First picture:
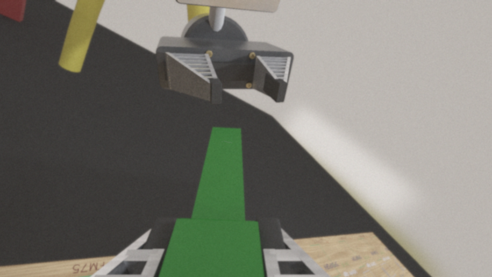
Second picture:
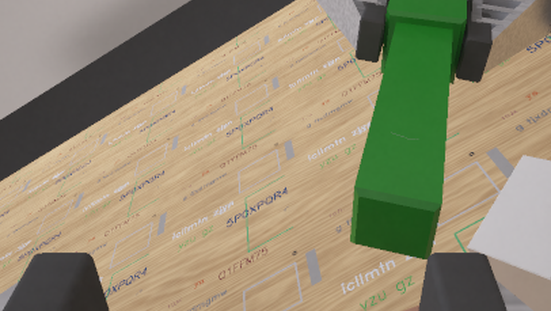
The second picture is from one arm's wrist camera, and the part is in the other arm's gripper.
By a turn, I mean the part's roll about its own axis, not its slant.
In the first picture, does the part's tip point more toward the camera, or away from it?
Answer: away
